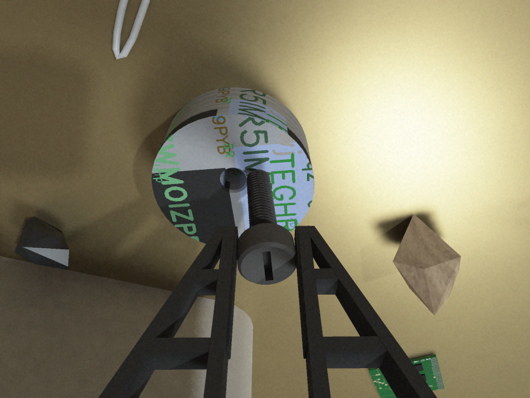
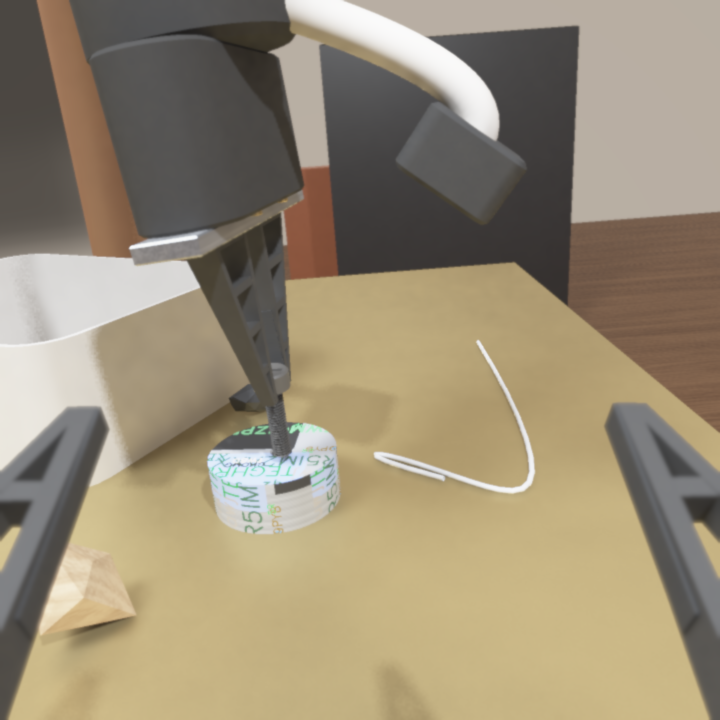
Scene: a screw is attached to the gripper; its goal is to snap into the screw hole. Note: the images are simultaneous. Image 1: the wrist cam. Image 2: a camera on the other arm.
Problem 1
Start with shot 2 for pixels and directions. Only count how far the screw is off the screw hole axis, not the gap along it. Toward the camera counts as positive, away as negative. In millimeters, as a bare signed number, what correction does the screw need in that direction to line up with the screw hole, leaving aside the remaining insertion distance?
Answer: -9.4

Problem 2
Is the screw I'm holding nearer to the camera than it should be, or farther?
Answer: It's nearer than it should be.

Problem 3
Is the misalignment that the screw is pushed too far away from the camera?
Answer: No

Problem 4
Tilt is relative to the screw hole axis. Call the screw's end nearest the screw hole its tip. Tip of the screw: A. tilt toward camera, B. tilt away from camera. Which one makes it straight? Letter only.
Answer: A

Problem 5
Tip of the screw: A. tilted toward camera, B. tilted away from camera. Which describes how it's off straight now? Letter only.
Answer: B
